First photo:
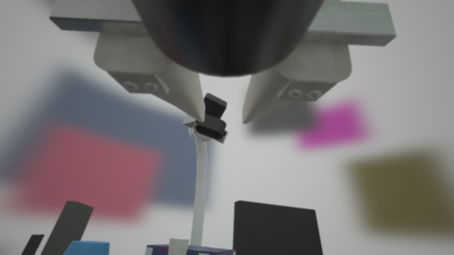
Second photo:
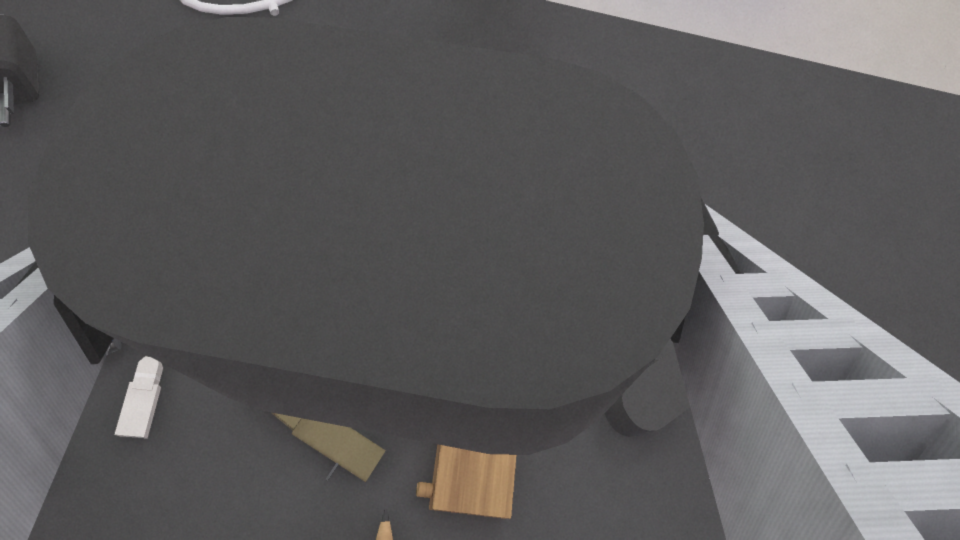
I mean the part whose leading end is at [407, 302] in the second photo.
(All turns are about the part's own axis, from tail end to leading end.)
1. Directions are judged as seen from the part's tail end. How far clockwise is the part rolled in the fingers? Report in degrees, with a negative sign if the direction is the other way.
13
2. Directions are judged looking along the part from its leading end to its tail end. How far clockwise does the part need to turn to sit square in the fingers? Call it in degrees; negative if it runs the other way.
13
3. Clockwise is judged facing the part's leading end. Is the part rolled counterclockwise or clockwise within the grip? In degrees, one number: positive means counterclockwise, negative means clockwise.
13
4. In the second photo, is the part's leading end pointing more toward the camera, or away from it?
Away
